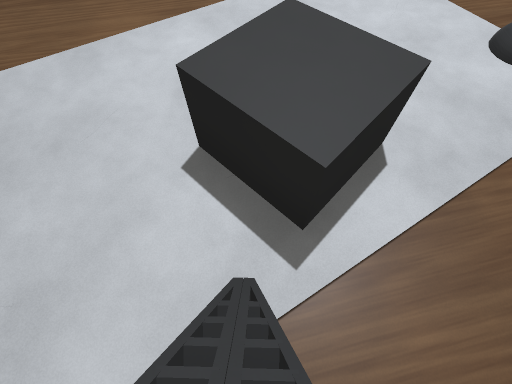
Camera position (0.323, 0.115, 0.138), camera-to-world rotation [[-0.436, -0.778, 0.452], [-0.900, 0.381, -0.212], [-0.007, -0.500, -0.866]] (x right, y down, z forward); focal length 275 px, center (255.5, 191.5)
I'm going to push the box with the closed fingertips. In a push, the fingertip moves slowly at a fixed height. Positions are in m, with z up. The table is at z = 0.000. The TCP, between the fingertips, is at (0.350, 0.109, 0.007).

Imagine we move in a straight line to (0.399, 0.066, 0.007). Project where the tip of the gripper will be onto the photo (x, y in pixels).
(275, 171)

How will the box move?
It slides along with almost no turn.
